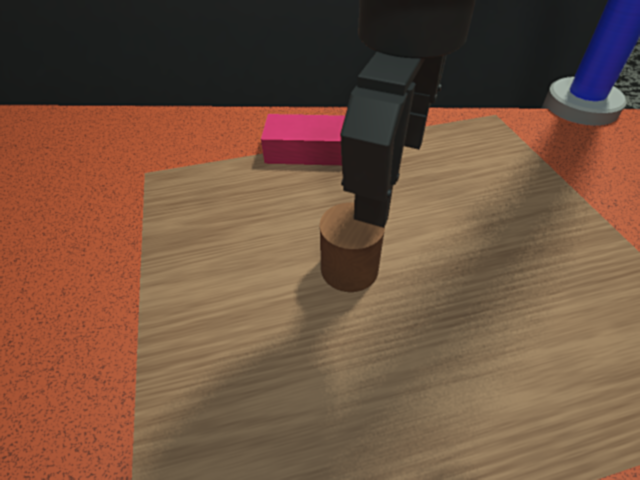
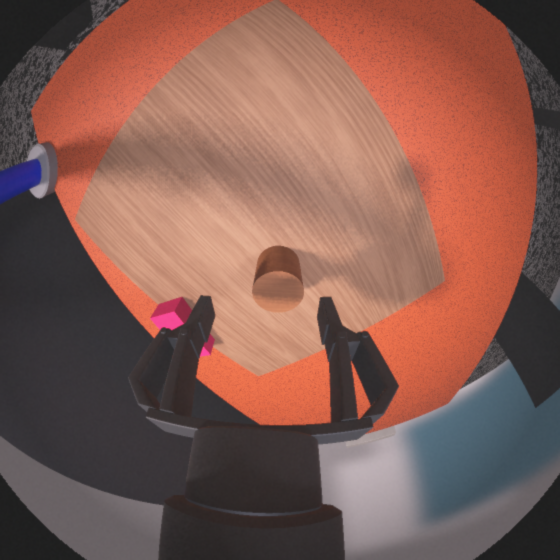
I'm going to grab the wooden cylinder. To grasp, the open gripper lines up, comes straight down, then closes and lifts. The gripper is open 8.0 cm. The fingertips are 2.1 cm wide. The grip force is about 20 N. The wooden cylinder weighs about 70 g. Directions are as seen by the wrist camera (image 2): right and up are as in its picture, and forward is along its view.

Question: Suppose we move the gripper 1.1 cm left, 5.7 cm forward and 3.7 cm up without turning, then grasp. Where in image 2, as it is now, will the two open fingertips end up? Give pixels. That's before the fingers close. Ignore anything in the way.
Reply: (220, 263) and (297, 263)

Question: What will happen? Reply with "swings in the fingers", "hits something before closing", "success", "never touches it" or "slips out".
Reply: hits something before closing
